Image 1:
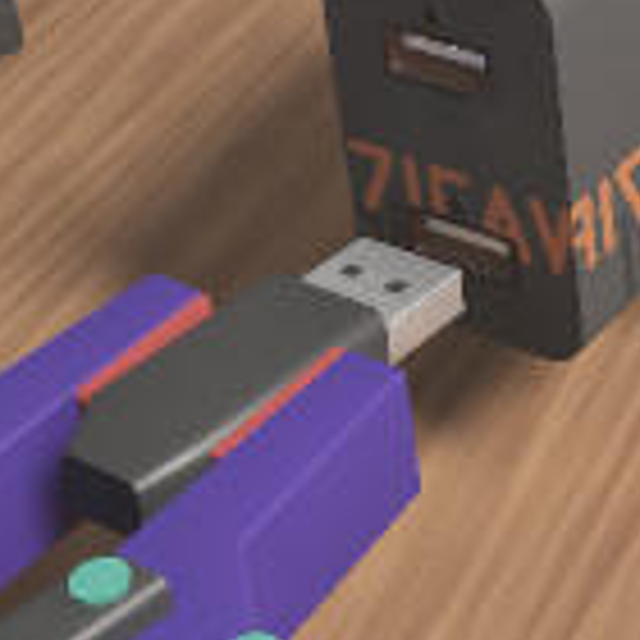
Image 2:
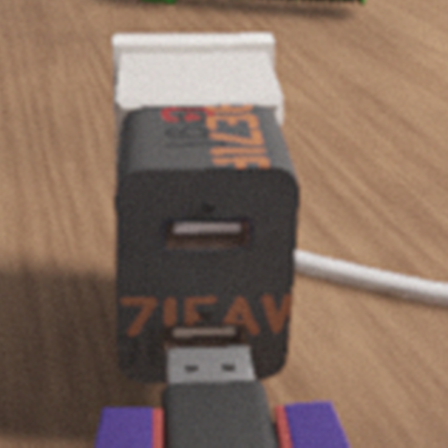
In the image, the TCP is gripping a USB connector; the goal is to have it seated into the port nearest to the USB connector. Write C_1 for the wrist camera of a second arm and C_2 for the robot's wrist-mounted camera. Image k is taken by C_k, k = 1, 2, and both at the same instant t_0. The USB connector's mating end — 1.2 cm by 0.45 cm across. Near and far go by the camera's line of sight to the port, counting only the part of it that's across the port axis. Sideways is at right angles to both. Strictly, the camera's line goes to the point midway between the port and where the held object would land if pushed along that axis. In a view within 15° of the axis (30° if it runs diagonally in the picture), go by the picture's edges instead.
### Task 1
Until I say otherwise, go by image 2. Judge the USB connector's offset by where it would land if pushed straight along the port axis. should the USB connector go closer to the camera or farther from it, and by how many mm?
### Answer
farther from the camera, 1.8 mm
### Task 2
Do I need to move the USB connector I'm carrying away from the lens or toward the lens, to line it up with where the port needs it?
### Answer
I need to move it away from the lens.
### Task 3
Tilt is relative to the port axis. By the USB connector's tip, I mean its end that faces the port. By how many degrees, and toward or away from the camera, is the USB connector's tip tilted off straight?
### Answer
5 degrees, away from the camera.
